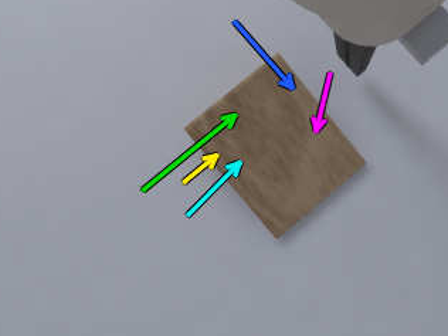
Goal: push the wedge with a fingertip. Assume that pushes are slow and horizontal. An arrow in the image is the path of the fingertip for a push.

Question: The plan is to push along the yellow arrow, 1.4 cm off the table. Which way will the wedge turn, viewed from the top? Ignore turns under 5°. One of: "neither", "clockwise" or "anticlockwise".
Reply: neither
